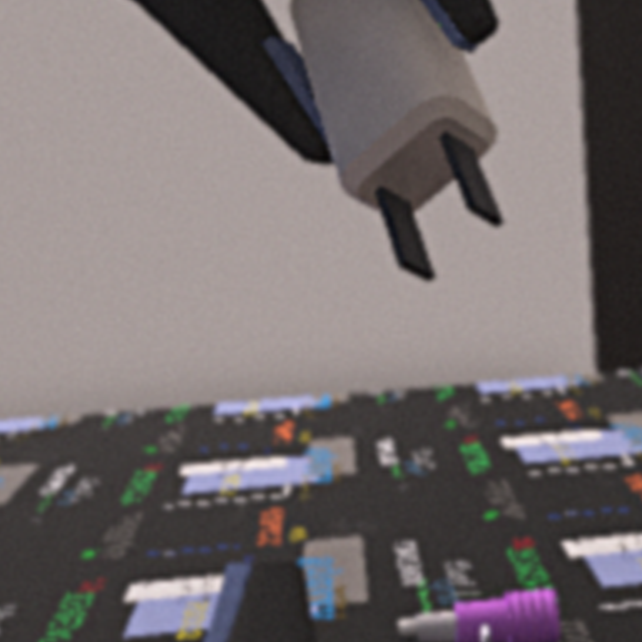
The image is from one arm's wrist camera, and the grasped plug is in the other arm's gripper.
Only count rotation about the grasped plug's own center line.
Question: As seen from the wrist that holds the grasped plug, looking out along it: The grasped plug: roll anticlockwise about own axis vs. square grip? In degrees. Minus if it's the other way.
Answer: -4

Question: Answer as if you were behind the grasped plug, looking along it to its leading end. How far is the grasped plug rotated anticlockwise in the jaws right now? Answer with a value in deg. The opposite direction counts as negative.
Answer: -4
